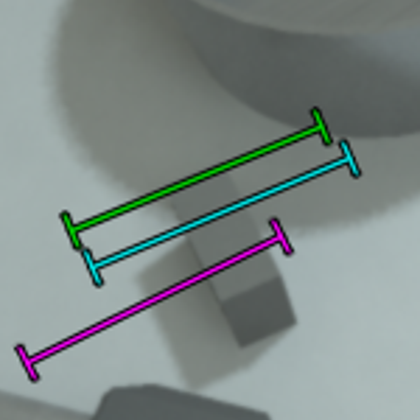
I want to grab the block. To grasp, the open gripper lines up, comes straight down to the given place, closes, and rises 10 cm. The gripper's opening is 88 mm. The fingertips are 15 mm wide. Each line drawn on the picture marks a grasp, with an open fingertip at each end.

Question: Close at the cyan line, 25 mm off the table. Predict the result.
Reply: It's held firmly, and lifts cleanly.
